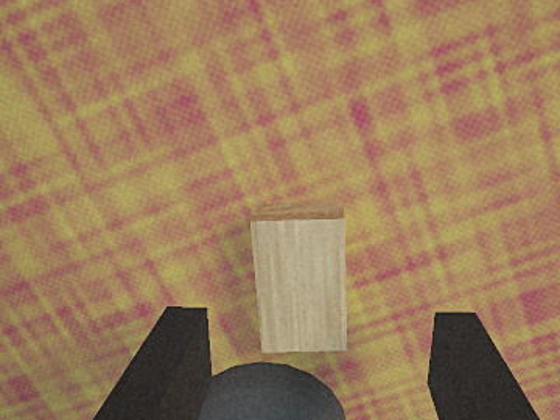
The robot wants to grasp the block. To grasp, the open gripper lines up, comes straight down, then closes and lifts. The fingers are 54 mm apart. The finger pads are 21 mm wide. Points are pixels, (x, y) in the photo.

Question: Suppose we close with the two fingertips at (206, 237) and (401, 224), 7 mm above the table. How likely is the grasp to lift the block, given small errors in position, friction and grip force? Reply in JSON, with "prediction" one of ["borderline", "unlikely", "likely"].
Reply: {"prediction": "likely"}
